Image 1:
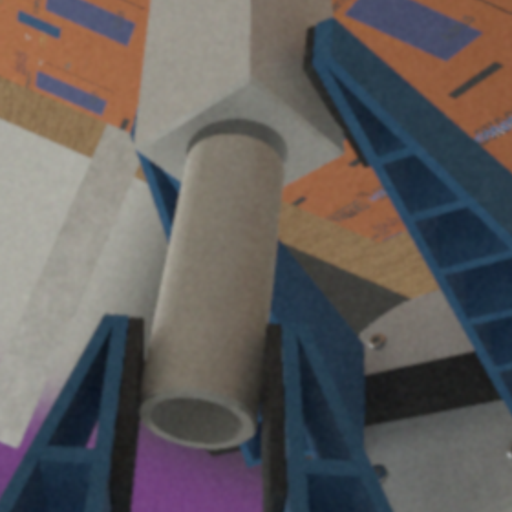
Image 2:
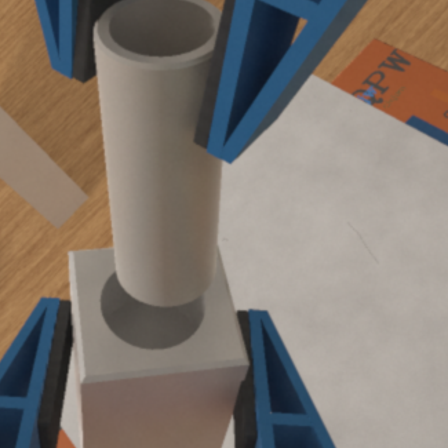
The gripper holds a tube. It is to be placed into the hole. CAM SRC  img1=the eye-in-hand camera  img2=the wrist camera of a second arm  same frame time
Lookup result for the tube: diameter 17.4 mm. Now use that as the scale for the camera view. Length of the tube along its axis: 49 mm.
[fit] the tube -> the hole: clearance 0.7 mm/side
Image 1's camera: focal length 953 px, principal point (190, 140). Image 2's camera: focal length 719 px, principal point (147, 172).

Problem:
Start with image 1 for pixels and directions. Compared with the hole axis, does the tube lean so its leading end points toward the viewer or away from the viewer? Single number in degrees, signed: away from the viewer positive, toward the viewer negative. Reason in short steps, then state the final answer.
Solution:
If it were straight, the tube would be seen about 49° from end-on
It's seen about 49° from end-on
Its rear end leans 49 - 49 = 0°
Answer: 0
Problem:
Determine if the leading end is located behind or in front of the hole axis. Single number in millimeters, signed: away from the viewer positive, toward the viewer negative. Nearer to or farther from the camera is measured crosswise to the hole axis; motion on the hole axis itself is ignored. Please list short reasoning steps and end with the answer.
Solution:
Image 1: leading end at (235, 168), hole at (237, 154)
Image 2: leading end at (165, 264), hole at (152, 301)
Let g be the gap along the axis, d the offset away from image 1's camera, and s the offset to the right in image 1
s ≈ -0.3 mm
In image 1 it looks 2.5 mm out along the axis: 0.74 g + 0.67 d = 2.5
In image 2 it looks 6.5 mm out along the axis: 0.53 g - 0.75 d - 0.4 s = 6.5
Solving: g = 6.8 mm, d = -3.7 mm
Answer: -3.7
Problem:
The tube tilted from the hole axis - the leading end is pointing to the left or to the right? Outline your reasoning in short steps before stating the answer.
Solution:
Leading end at (235, 168)
30 mm back along its center line: (213, 311)
If it were straight, that would be at (232, 313)
The difference has a component of 19.6 px to the left
At about 6.45 px/mm, that's 19.6 / 6.45 = 3.0 mm
Its rear end leans asin(3.0 / 30) = 6° that way, so its leading end points to the right
Answer: right
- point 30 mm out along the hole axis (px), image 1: (234, 290)
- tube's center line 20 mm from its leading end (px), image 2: (164, 184)
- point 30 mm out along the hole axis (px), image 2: (164, 192)
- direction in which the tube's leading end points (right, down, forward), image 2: [0.03, 0.71, 0.70]
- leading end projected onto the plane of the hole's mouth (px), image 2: (163, 286)
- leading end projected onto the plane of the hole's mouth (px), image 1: (236, 140)
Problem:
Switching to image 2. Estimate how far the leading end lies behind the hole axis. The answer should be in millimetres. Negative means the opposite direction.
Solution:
3.5
